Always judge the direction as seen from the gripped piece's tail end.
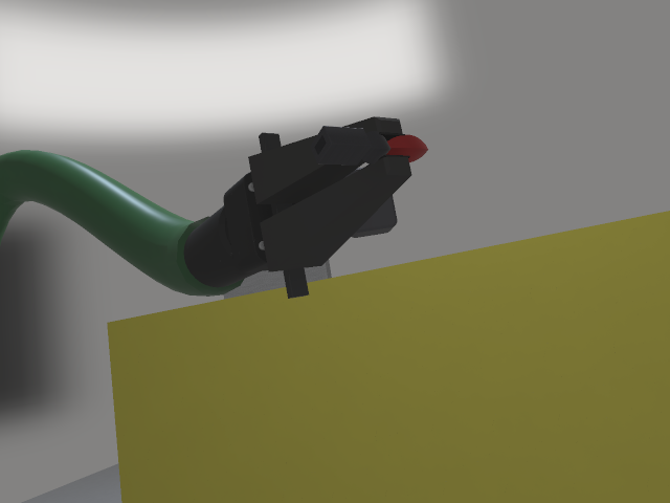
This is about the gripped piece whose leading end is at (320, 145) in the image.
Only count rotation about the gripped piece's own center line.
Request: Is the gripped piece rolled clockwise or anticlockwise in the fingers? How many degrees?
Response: clockwise, 19°

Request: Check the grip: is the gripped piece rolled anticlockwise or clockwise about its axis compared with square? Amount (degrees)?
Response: clockwise, 19°
